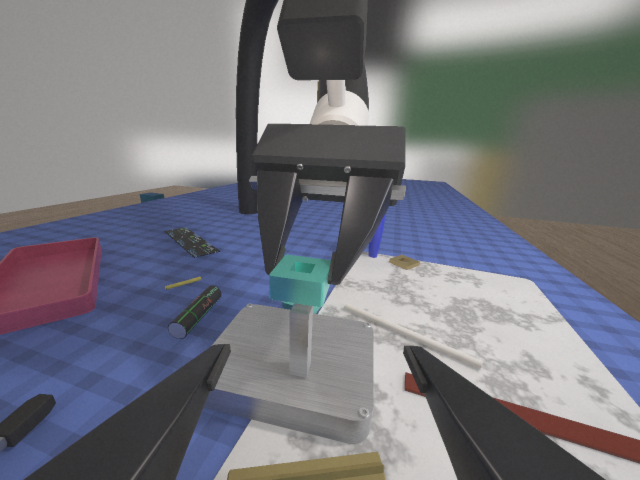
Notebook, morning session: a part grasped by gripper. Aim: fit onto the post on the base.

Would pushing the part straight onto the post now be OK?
Yes. It's lined up and straight, so guide it straight on.
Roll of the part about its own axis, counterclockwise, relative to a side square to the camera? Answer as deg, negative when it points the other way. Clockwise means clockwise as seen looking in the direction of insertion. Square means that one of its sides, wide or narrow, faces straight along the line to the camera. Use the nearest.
-13.8
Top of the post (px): [301, 305]
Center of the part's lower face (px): [302, 289]
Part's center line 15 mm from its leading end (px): [302, 267]
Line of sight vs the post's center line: 56.1 deg
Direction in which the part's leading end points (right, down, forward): [-0.04, 0.94, 0.35]
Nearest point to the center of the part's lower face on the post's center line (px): [302, 289]
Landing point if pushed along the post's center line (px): [301, 305]
